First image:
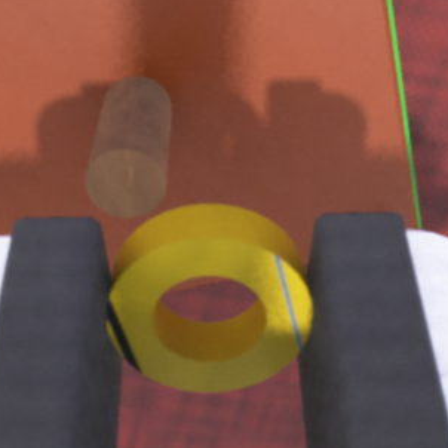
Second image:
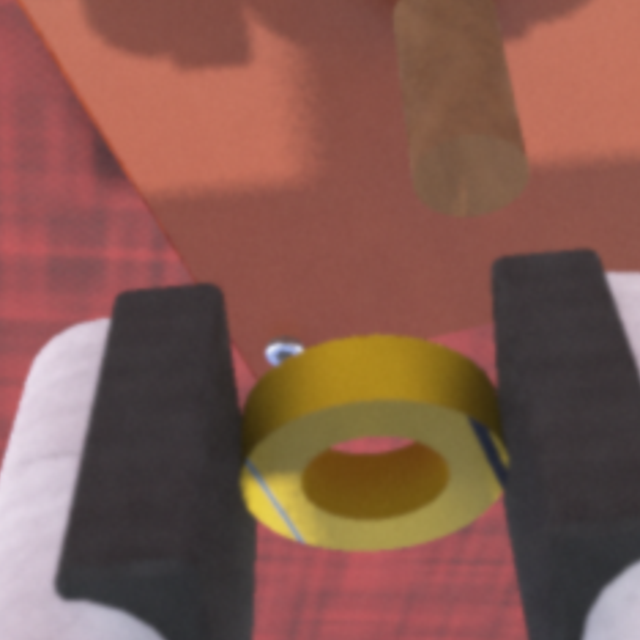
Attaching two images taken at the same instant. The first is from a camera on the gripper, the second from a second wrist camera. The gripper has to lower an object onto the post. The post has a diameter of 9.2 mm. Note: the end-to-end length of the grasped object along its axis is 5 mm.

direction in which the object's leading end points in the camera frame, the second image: [-0.05, -0.63, 0.78]
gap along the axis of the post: 19 mm
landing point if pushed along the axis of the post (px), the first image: [207, 171]
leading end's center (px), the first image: [208, 282]
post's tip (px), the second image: [471, 176]

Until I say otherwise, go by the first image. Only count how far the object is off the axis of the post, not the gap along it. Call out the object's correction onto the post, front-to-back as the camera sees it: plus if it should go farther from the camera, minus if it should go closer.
+2 mm
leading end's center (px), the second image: [370, 412]
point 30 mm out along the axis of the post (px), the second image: [530, 533]
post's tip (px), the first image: [125, 184]
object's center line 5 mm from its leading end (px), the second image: [375, 478]
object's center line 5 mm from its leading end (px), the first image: [209, 319]
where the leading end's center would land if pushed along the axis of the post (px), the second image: [354, 201]
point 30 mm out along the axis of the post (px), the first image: [94, 384]
